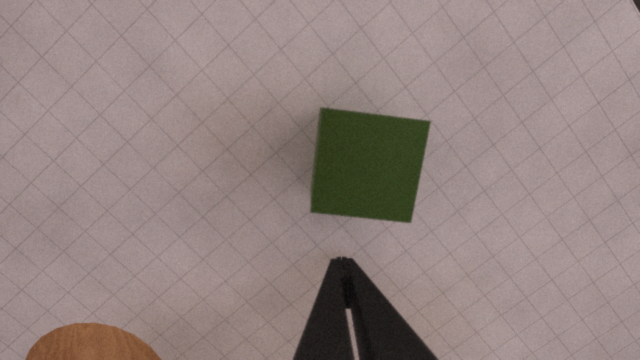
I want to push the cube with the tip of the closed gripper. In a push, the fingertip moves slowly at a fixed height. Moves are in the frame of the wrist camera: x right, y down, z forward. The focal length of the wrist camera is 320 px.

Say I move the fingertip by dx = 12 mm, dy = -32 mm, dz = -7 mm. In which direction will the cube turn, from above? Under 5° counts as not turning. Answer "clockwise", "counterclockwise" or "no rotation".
counterclockwise

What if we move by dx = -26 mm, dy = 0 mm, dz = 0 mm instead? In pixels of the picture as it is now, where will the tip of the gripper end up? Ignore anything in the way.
(274, 271)
